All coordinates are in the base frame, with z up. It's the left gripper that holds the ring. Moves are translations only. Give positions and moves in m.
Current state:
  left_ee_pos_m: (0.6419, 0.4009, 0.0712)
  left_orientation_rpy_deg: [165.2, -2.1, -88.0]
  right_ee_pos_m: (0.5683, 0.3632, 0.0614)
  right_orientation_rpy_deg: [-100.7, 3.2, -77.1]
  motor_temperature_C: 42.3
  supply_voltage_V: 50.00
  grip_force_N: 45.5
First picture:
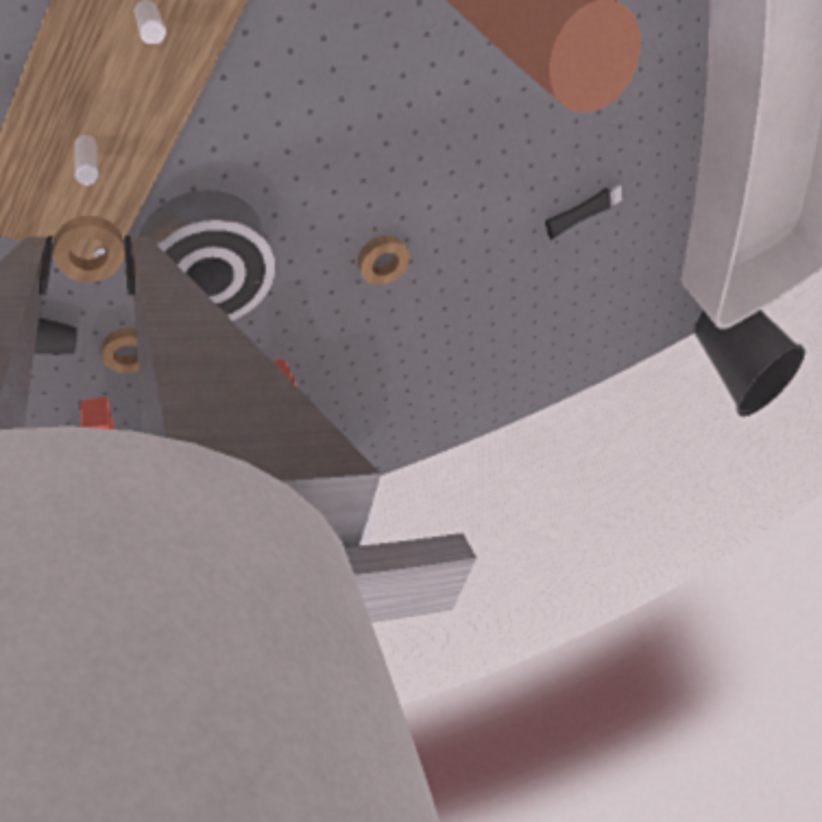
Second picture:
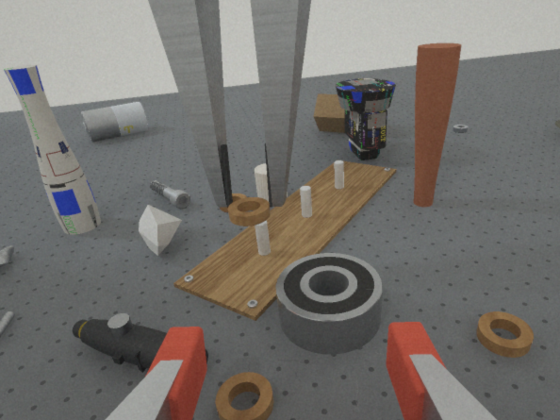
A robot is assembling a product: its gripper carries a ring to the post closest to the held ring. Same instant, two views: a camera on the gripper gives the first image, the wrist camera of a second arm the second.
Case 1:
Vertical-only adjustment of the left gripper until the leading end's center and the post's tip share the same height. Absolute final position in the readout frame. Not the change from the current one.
(0.6419, 0.4009, 0.0592)
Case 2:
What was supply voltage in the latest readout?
50.00 V
